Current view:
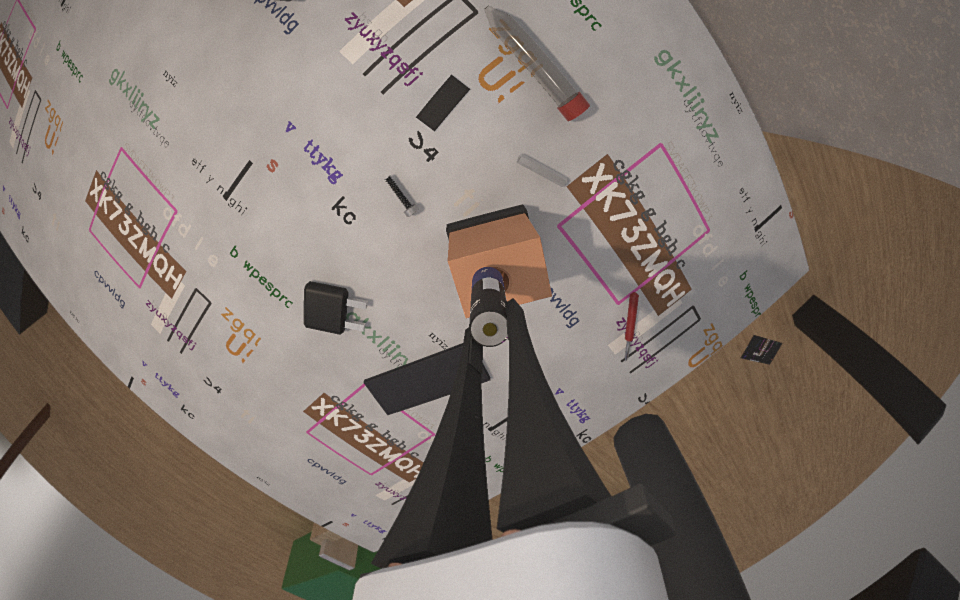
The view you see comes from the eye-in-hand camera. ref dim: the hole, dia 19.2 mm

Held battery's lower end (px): [487, 281]
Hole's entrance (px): [493, 284]
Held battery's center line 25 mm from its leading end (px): [488, 296]
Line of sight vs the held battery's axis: 19°
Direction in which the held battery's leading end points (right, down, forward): [-0.01, -0.37, 0.93]
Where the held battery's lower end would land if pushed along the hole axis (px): [486, 276]
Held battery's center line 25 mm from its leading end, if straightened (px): [490, 300]
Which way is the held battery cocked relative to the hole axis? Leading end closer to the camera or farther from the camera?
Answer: Farther
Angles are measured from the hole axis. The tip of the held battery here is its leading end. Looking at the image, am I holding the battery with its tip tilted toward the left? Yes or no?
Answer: No
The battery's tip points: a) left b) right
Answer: b
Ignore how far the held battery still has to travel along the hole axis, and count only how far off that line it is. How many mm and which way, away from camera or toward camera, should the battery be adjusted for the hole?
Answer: 5.6 mm away from the camera.
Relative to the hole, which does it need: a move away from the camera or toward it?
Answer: away
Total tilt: 6°
